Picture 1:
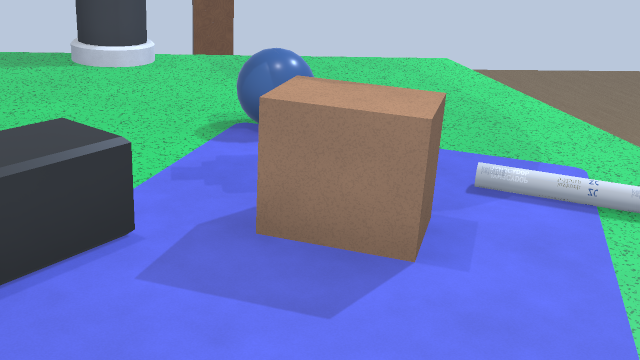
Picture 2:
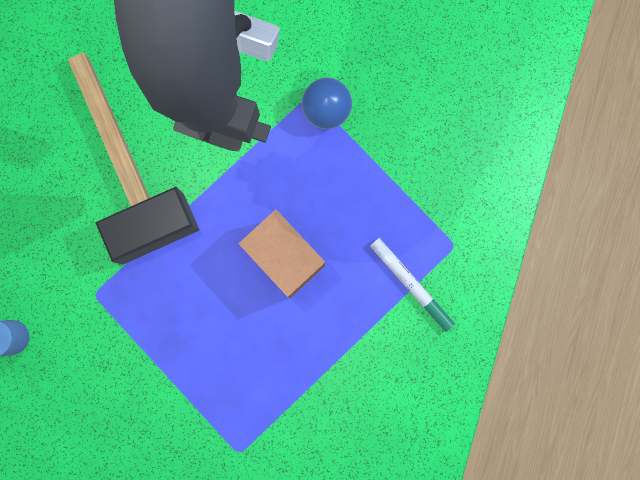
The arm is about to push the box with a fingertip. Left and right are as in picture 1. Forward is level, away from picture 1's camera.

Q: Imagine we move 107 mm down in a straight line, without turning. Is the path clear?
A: Yes
